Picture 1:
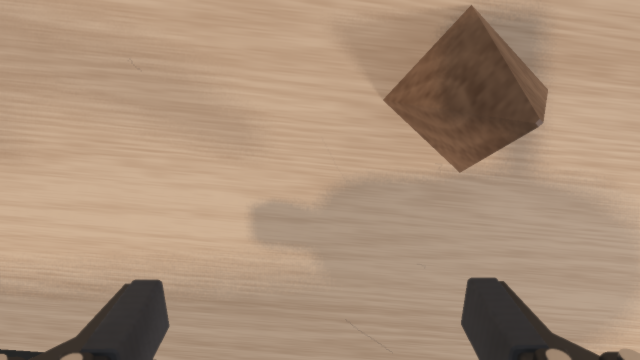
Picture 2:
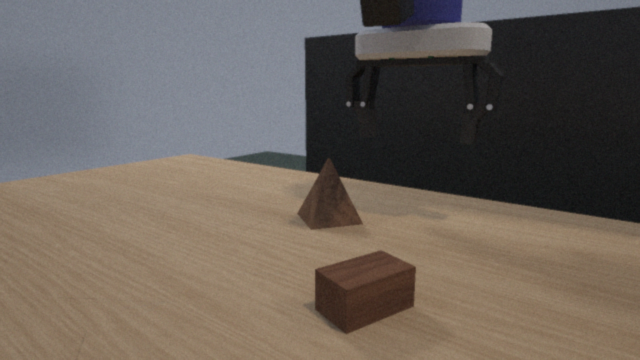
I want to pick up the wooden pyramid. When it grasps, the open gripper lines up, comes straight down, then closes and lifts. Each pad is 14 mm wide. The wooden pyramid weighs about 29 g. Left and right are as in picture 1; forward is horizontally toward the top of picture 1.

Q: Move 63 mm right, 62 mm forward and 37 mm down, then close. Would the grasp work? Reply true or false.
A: false
